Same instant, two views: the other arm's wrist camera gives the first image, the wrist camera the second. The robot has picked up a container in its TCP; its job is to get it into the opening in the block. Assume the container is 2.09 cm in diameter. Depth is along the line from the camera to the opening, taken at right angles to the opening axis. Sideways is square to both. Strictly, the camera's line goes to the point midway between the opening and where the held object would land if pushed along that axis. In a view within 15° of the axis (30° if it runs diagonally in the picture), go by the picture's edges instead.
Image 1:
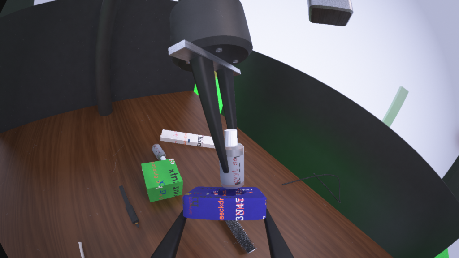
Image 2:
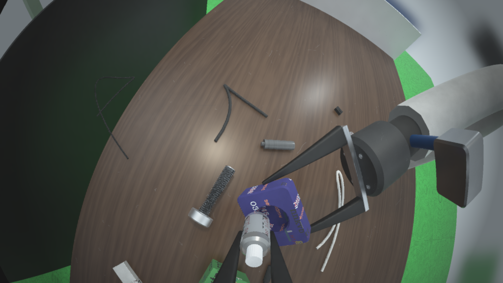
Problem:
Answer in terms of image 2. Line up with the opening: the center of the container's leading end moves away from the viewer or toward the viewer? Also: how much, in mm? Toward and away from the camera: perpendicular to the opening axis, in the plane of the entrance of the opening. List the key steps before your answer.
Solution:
Image 2: leading end at (257, 220), opening at (271, 220)
Image 1: leading end at (232, 185), opening at (227, 191)
Let g be the gap along the axis, d the offset away from image 2's camera, and s the offset to the right in image 2
s ≈ -10.6 mm
In image 2 it looks 5.6 mm out along the axis: 0.65 g + 0.76 d + 0.04 s = 5.6
In image 1 it looks 5.6 mm out along the axis: 0.98 g + 0.14 d - 0.13 s = 5.6
Solving: g = 3.6 mm, d = 4.8 mm
Final answer: 4.8 mm toward
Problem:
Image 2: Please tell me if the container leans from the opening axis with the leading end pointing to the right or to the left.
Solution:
Left
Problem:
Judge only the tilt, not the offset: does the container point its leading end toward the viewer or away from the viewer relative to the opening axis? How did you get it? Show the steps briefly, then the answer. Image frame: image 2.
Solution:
Leading end at (257, 220)
30 mm back along its center line: (255, 242)
If it were straight, that would be at (242, 243)
The difference has a component of 5.3 px toward the viewer
At about 0.87 px/mm, that's 5.3 / 0.87 = 6.1 mm
Its tail end leans asin(6.1 / 30) = 12° that way, so its leading end points away from the viewer
Final answer: Away
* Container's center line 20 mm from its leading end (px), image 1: (231, 164)
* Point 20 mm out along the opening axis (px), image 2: (264, 235)
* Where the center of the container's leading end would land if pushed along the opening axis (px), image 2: (258, 218)
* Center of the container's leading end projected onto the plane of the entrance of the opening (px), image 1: (232, 189)
